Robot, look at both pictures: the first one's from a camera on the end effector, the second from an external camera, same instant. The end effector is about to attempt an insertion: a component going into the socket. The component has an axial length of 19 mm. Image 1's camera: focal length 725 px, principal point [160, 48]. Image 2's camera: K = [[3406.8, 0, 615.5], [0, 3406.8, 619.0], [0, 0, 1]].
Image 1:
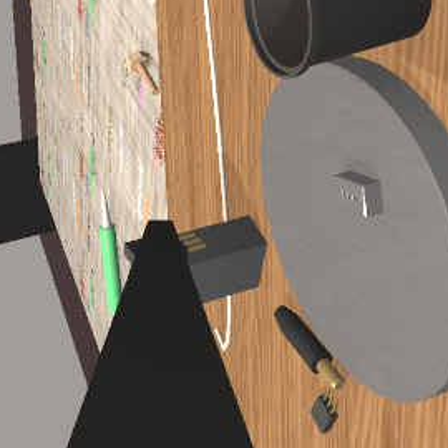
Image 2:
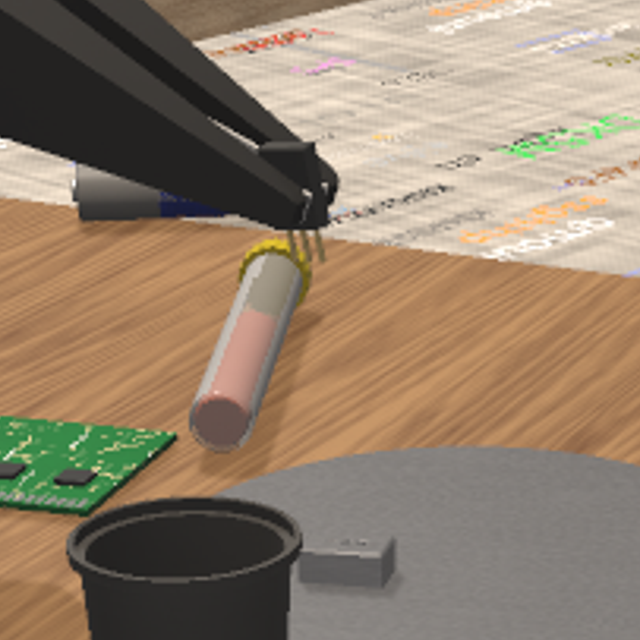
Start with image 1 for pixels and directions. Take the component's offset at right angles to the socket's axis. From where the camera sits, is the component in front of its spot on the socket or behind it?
in front

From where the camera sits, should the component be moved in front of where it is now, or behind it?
behind

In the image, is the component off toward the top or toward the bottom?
Bottom

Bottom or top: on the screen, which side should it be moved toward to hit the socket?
top

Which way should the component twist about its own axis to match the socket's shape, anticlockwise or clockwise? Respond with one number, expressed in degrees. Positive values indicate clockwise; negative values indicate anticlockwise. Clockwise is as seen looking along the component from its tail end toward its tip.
-17

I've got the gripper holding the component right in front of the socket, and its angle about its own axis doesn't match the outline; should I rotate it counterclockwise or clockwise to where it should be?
Rotate it 17° counterclockwise.

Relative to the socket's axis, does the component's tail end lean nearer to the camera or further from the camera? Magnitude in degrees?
Nearer, 9°

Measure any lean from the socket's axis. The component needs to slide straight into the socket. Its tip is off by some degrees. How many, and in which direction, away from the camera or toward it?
9 degrees, away from the camera.

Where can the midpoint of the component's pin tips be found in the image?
[199, 239]

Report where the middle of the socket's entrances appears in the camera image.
[348, 196]

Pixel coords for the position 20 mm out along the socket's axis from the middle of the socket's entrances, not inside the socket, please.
[285, 212]

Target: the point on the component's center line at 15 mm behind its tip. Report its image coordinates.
[147, 254]

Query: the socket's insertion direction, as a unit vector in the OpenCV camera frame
[0.93, -0.16, 0.33]

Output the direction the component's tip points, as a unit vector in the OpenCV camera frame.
[0.87, -0.11, 0.47]

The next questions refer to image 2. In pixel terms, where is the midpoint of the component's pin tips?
[309, 262]

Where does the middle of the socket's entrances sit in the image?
[346, 541]

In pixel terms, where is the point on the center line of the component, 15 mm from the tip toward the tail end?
[290, 170]

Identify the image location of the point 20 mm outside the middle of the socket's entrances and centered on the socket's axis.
[342, 425]

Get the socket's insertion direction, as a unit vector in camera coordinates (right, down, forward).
[0.00, 0.92, 0.39]

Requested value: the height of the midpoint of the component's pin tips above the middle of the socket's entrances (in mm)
47 mm

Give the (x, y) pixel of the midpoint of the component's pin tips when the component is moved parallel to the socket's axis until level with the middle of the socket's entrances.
[319, 541]

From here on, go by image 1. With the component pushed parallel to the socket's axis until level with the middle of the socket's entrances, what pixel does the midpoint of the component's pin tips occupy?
[357, 197]
